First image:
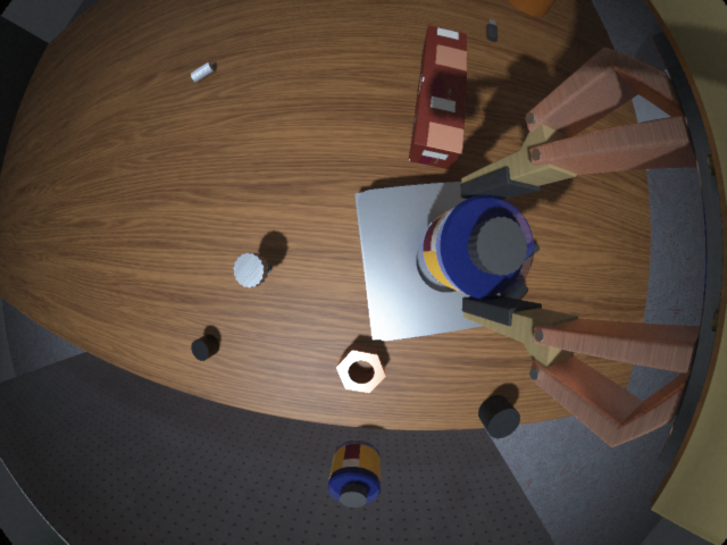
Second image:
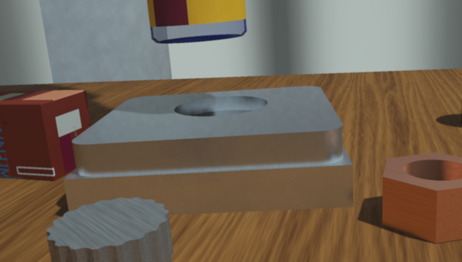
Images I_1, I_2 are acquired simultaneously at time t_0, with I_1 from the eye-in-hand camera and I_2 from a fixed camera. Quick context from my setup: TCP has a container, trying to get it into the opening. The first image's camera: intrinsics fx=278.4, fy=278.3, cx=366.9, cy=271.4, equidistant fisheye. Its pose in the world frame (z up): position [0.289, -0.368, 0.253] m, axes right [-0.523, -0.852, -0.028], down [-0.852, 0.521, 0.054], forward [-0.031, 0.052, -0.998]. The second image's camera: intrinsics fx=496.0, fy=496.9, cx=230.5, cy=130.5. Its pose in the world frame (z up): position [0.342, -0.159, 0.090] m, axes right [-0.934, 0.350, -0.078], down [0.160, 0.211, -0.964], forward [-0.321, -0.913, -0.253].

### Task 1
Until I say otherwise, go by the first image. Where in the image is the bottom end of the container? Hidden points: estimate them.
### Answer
[457, 249]
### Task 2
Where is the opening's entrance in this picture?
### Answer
[447, 260]
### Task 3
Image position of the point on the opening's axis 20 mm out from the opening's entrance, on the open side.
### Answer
[454, 260]
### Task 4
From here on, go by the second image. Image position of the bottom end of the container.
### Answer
[199, 38]
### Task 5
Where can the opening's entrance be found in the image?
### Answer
[220, 105]
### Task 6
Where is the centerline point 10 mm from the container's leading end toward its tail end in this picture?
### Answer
[198, 19]
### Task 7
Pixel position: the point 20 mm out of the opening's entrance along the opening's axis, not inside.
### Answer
[217, 69]
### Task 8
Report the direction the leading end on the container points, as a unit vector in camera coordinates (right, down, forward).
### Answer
[0.08, 0.96, 0.25]
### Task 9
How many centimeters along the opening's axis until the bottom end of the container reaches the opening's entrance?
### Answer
3.75 cm
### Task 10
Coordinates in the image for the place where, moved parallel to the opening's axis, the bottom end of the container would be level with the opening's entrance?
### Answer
[206, 107]
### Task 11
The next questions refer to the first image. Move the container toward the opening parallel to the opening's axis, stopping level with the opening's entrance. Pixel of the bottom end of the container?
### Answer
[444, 250]
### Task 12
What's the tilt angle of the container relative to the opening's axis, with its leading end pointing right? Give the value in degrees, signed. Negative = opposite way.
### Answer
0.0
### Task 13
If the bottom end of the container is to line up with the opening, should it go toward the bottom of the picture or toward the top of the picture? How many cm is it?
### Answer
0.77 cm down
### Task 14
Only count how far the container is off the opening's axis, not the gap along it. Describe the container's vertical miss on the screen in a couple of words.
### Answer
Too far up
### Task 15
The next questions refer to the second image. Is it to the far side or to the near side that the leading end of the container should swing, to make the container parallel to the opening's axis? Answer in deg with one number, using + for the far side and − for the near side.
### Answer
0.0
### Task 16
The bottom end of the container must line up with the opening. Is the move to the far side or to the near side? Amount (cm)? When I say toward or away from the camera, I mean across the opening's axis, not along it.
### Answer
0.10 cm to the far side
